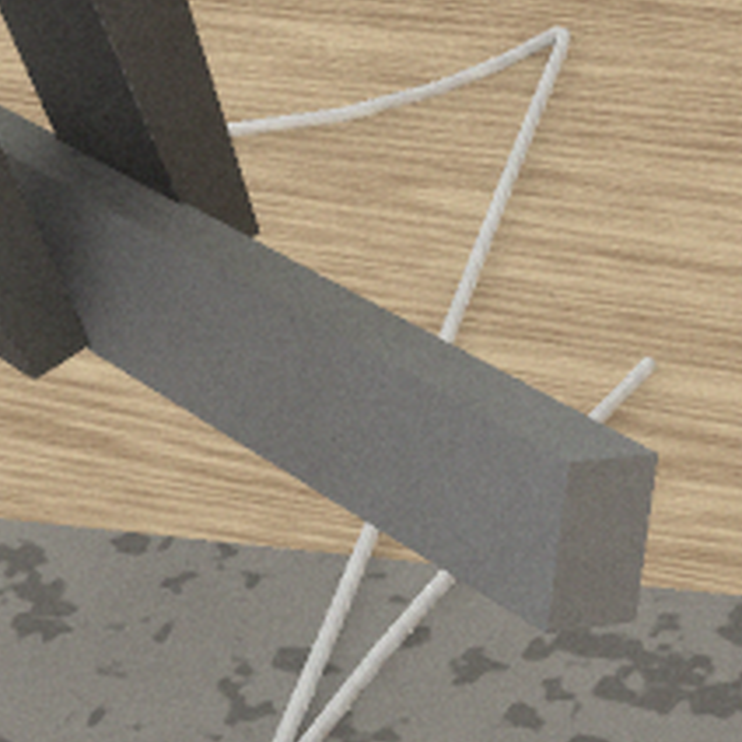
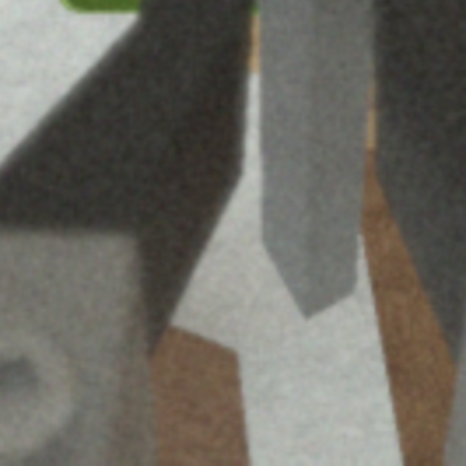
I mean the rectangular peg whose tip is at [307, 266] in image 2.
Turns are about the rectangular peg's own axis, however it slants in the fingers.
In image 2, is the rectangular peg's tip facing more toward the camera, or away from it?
Away
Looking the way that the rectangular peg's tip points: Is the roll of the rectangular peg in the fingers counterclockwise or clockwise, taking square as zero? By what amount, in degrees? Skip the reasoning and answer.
31 deg counterclockwise
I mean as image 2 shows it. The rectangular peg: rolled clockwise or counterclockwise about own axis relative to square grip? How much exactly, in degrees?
31 deg counterclockwise
